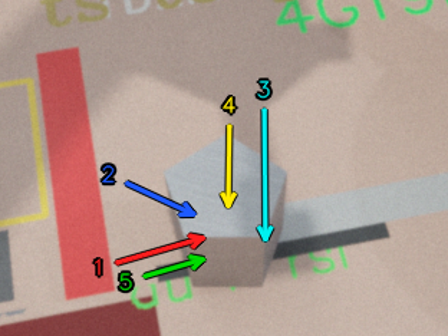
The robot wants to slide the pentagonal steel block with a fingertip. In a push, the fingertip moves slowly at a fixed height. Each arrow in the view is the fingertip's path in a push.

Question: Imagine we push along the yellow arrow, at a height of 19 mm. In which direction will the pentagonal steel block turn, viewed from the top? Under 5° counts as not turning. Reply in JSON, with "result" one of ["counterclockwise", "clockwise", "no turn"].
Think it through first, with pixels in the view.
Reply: The push goes from (229, 126) to (228, 205).
In the view, it goes mostly down.
The center of mass is at (226, 218). Projected to the push's height, it's at (227, 223).
The push's line passes through the center of mass.
Pushing down, through the center of mass, slides it with almost no turn.
Answer: {"result": "no turn"}
